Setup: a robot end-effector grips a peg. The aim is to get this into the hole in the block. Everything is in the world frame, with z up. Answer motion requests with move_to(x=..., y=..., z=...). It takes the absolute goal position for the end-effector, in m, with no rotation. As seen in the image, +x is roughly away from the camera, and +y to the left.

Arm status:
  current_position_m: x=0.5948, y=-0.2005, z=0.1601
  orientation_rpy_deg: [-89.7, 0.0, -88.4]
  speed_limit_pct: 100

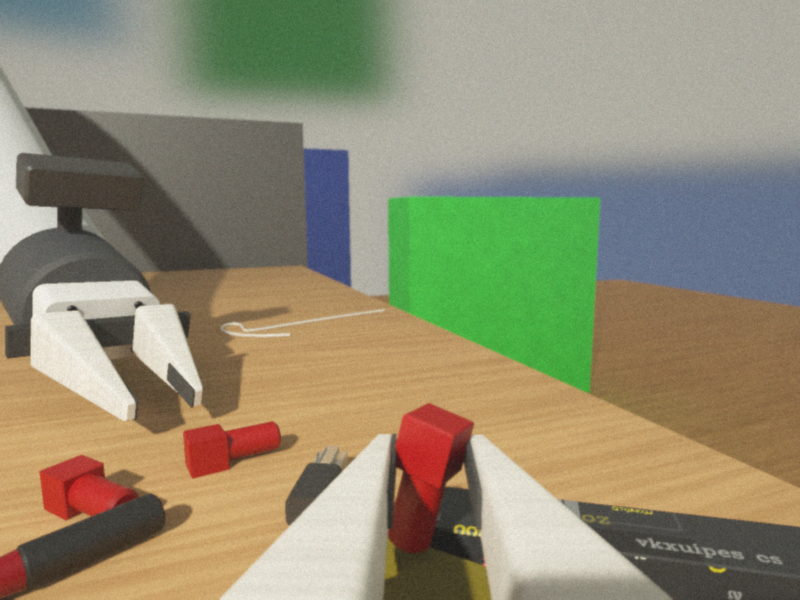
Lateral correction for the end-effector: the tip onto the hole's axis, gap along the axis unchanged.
move_to(x=0.5895, y=-0.1933, z=0.1601)
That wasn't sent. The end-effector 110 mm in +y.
move_to(x=0.5948, y=-0.0905, z=0.1601)
